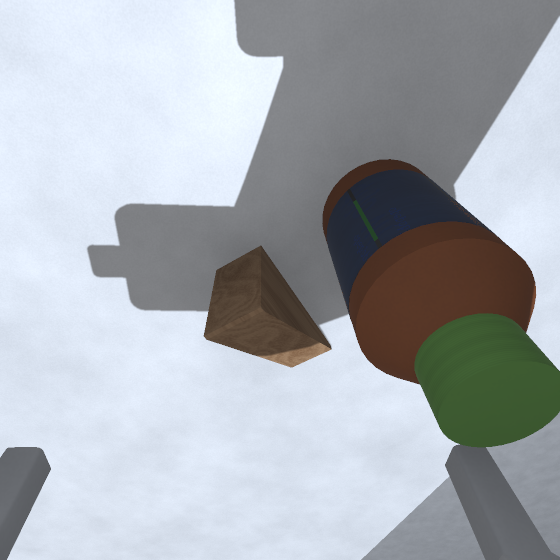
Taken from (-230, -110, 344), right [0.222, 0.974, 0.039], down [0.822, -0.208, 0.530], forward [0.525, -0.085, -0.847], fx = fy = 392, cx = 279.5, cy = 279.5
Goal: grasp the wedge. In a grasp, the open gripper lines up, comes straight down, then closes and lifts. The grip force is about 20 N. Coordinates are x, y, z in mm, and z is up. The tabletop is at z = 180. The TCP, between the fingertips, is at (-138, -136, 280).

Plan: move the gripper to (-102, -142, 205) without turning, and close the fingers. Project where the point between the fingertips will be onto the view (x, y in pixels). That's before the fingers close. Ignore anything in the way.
(264, 360)

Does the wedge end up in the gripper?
No
